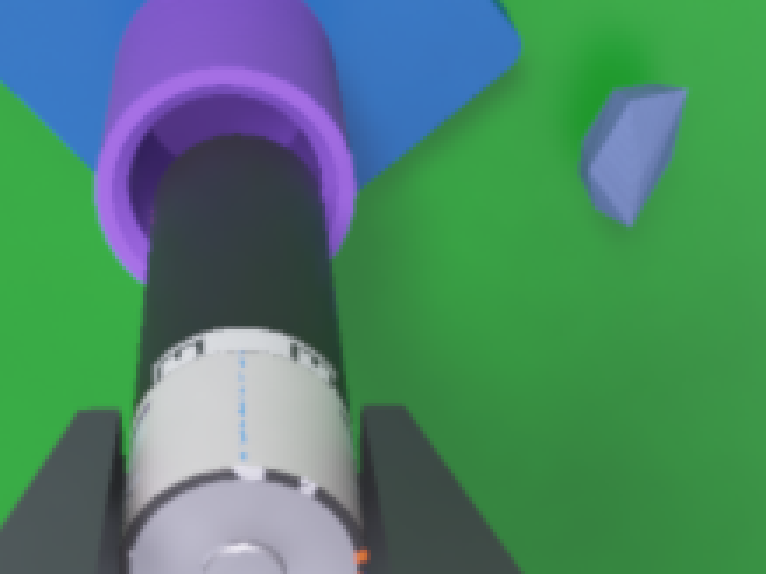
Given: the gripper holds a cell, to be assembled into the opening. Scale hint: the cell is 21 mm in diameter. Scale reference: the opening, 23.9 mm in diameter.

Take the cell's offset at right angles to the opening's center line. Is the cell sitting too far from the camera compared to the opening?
Yes
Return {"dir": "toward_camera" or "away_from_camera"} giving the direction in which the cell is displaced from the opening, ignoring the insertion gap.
{"dir": "away_from_camera"}
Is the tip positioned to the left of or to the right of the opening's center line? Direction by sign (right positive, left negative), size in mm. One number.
1.6
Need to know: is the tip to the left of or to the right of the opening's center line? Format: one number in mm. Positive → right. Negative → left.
1.6
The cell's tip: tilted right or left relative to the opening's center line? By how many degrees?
0°
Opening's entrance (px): [225, 195]
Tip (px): [238, 215]
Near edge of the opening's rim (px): [224, 100]
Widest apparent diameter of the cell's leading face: 173 px
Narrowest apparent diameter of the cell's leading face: 159 px
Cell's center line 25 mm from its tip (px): [239, 314]
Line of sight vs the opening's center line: 24°
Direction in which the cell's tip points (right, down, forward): [0.00, -0.59, 0.80]
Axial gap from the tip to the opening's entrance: 2.1 mm
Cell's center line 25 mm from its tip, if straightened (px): [239, 314]
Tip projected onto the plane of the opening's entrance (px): [238, 208]
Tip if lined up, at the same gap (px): [225, 202]
